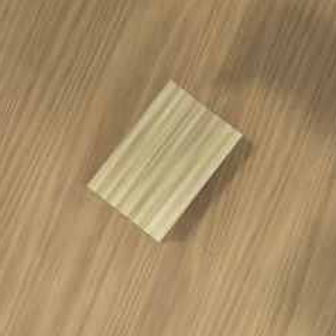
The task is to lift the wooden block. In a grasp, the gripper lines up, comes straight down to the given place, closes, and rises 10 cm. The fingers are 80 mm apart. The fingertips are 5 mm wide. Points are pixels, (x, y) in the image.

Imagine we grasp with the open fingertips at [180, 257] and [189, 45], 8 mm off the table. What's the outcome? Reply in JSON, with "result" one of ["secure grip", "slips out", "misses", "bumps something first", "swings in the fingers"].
{"result": "slips out"}
